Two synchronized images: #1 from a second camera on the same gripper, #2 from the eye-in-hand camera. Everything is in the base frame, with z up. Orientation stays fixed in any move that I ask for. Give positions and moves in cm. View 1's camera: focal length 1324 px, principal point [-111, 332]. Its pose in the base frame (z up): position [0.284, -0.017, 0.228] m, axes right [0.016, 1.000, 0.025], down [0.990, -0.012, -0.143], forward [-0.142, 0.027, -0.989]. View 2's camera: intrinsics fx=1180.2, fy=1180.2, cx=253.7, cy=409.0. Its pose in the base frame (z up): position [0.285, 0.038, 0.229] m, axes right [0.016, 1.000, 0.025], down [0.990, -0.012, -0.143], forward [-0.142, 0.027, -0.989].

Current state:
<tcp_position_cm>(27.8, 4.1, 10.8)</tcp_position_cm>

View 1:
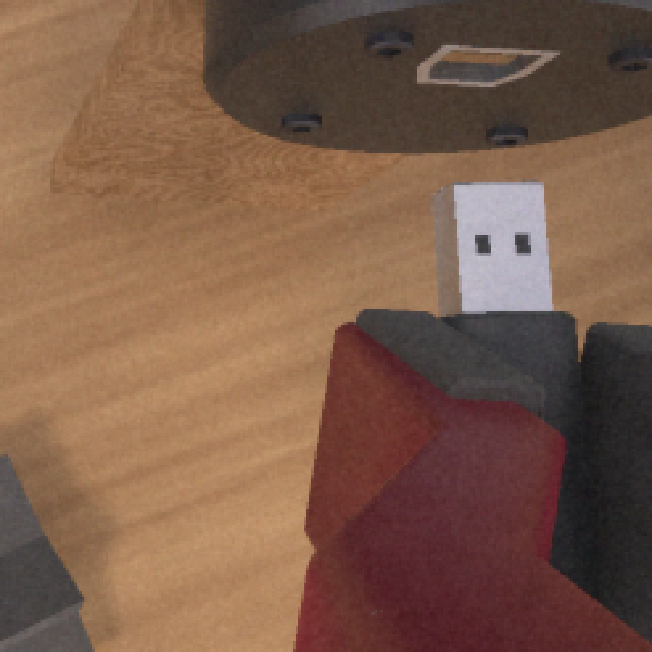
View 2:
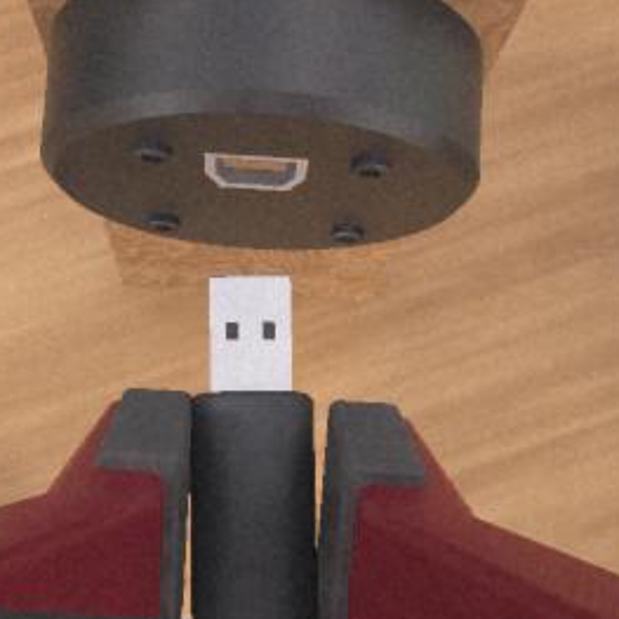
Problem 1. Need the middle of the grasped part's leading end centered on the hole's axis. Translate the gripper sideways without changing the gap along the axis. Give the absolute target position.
(27.8, 4.1, 10.8)
